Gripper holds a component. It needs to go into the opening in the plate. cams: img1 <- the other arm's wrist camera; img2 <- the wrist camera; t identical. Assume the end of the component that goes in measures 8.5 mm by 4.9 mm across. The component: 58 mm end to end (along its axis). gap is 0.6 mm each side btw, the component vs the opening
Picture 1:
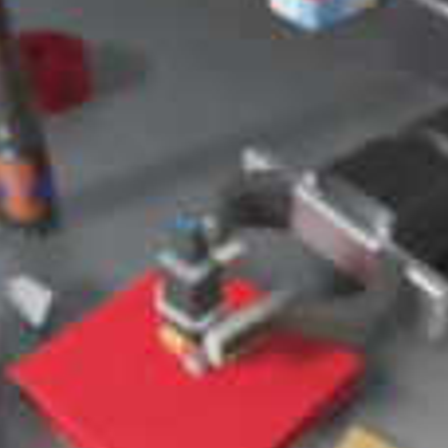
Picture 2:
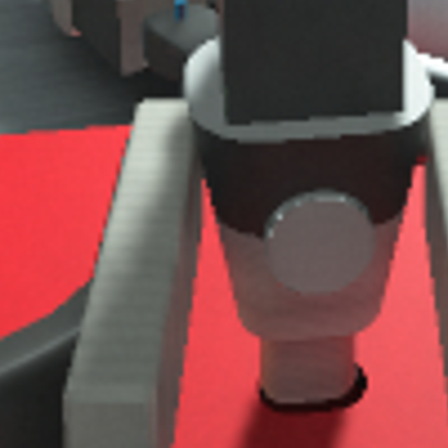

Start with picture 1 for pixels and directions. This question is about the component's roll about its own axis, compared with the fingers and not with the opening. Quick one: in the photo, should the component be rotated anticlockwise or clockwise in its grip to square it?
It should be rotated clockwise in its grip.
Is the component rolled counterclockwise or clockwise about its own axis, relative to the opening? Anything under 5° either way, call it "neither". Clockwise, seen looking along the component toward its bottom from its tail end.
neither
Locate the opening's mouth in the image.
(196, 365)
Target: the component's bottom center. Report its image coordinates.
(196, 365)
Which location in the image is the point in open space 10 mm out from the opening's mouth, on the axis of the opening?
(195, 344)
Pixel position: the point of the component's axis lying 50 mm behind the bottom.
(188, 250)
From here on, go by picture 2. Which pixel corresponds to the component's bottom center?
(307, 379)
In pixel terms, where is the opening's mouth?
(312, 383)
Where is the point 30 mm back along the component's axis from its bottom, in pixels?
(307, 72)
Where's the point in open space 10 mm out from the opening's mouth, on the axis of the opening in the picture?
(312, 285)
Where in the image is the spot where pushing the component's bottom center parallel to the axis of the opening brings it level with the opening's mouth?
(307, 381)
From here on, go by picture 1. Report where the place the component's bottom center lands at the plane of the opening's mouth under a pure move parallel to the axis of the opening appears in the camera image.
(196, 366)
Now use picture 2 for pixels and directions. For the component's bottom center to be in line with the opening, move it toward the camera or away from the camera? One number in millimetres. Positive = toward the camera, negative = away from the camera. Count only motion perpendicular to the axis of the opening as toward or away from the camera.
0
